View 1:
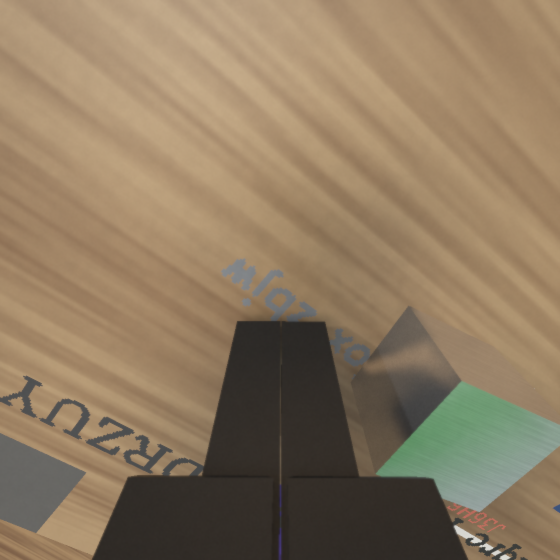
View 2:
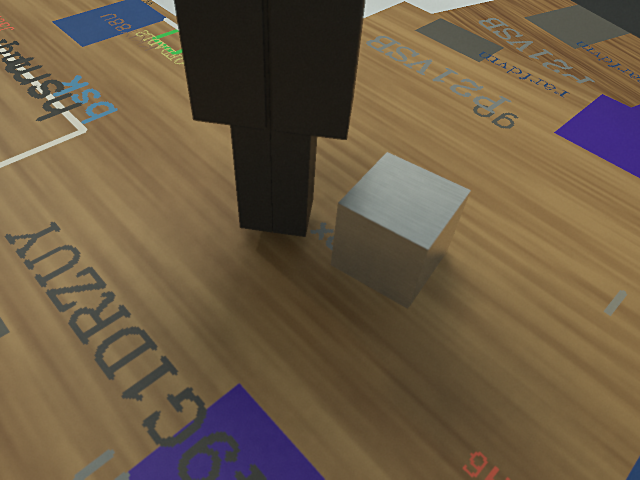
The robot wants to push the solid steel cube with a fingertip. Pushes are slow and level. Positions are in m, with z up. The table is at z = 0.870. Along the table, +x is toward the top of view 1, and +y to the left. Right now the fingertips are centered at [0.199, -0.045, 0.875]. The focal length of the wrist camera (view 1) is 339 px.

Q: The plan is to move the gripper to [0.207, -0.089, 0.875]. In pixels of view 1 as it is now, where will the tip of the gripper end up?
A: [436, 325]

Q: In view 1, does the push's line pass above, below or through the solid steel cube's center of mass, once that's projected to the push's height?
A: Above it

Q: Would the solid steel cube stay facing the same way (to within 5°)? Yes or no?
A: No

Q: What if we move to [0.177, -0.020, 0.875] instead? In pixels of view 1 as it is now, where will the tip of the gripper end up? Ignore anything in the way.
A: [205, 404]

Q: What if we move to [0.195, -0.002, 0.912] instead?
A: [69, 471]

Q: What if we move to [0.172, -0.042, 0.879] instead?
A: [273, 426]
